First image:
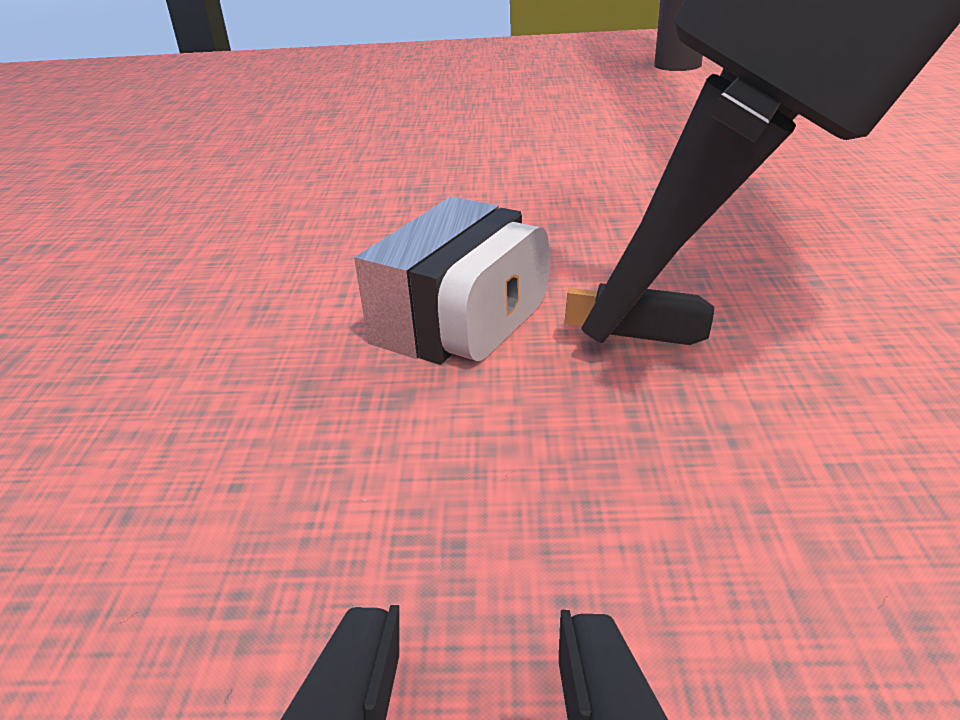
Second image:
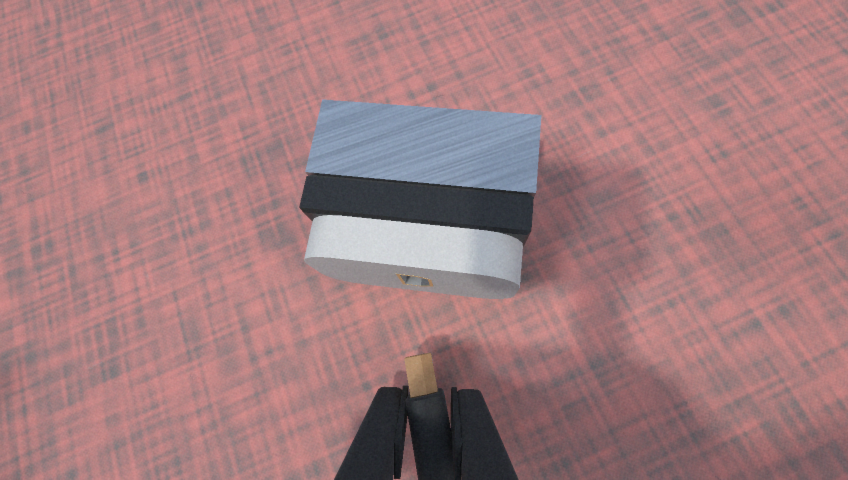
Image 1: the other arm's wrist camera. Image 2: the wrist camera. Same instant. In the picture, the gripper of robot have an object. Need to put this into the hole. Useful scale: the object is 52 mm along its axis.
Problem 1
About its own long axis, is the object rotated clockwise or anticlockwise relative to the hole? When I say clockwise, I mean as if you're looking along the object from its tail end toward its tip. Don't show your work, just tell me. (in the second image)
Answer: clockwise
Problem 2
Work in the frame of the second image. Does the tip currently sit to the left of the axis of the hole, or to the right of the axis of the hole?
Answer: right
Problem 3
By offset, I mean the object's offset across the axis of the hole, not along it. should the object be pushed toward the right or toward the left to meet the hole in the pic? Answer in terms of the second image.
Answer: toward the left
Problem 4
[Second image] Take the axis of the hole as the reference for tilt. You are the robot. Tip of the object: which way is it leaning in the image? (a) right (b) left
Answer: b
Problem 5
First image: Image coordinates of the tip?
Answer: [567, 304]
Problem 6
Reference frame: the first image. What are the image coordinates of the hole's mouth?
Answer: [512, 293]
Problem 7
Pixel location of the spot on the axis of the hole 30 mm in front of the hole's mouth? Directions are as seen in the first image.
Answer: [585, 311]
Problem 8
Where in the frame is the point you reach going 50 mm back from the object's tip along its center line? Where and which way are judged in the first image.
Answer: [706, 321]
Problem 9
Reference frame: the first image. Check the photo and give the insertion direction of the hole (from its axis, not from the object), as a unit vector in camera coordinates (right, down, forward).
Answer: [-0.85, -0.26, 0.46]
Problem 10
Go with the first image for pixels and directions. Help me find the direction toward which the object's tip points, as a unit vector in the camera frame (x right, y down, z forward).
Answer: [-0.97, -0.14, 0.19]
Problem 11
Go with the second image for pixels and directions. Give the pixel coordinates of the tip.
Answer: [418, 354]
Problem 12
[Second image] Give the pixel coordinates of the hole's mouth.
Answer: [415, 281]
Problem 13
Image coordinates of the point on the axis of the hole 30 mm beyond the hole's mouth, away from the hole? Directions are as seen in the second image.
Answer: [400, 385]
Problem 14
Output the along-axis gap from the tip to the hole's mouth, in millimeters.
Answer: 21.1 mm
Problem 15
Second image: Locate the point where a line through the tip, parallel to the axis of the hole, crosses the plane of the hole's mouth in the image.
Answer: [427, 283]
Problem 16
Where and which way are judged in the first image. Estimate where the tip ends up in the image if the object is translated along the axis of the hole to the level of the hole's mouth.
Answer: [517, 291]
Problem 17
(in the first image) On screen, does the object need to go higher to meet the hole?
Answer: No
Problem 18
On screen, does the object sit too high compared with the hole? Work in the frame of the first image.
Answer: Yes
